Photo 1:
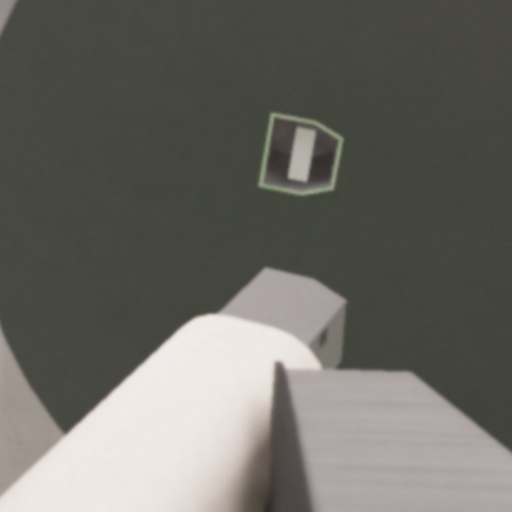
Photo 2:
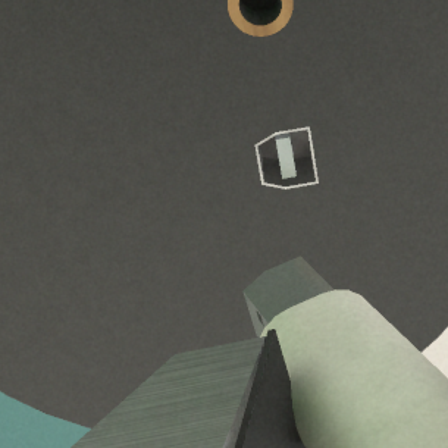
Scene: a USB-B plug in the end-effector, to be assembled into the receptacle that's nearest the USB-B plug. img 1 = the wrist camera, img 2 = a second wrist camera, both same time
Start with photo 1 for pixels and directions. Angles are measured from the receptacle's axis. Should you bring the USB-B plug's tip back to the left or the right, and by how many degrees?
The left, 17°

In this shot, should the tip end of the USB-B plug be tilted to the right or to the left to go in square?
It should be tilted to the left.

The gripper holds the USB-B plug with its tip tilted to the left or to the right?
The tip is tilted to the right.

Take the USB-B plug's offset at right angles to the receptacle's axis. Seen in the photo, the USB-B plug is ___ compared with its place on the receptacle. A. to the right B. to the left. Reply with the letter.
A

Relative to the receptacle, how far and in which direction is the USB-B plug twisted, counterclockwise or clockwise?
It's twisted 6° counterclockwise.

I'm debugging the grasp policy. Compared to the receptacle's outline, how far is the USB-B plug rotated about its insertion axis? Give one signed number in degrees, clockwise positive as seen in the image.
-6°

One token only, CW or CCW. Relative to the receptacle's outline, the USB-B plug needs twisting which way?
CW

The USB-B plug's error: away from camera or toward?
Toward the camera.
